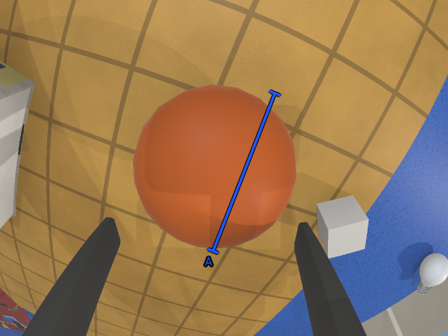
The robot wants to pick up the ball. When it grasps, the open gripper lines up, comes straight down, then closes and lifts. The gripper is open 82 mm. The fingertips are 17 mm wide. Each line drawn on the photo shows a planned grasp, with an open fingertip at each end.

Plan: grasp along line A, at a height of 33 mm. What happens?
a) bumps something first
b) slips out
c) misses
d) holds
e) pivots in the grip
d
